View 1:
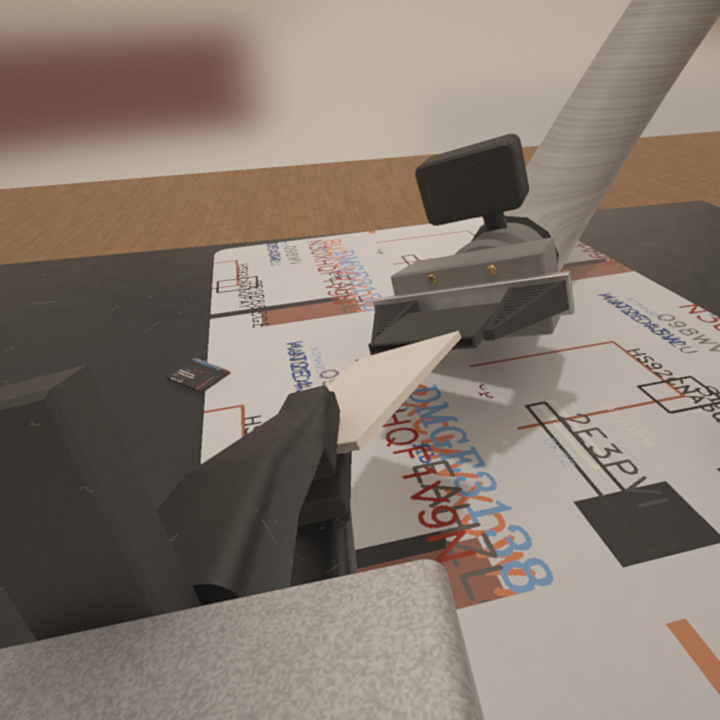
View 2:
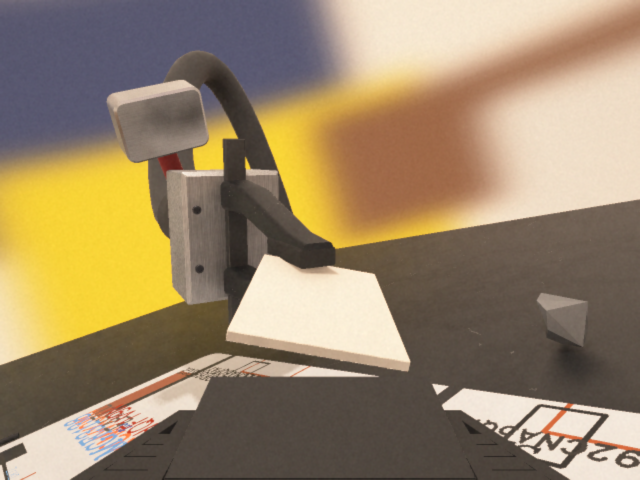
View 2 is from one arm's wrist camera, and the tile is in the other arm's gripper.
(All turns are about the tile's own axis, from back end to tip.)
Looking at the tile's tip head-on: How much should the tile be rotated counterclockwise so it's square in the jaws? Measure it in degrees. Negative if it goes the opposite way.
10.5
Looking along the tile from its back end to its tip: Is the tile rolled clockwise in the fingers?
No
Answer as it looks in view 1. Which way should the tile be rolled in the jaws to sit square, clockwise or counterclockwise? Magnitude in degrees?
Clockwise, 10.5 degrees
